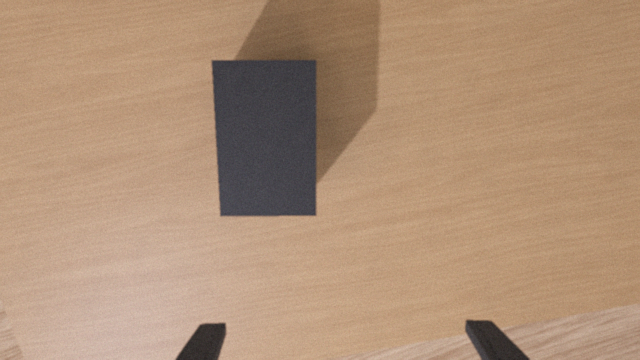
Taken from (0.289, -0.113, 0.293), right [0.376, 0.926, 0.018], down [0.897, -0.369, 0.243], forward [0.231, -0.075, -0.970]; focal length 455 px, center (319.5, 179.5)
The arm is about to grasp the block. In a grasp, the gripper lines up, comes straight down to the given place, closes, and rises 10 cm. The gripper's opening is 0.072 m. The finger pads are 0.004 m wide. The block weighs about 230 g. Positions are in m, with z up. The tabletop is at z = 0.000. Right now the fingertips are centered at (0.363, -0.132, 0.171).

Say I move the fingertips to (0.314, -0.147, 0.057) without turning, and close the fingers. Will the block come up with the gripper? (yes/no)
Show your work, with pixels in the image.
Open fingertips: (199, 139) and (337, 138)
Their height above the table: 0.057 m
Way in: clear.
The fingers overlap it by 0.005 m from their tips.
Width at the pads: 0.050 m
Once gripped, the pads press on it head-on.
Weight: about 230 g
Center of mass: (271, 132), 0.001 m horizontally from the middle of where it's gripped
The pads can hold that.
Answer: yes

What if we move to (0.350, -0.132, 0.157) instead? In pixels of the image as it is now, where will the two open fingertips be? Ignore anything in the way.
(216, 270) and (438, 267)

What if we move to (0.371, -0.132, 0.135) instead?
(252, 292) and (440, 290)
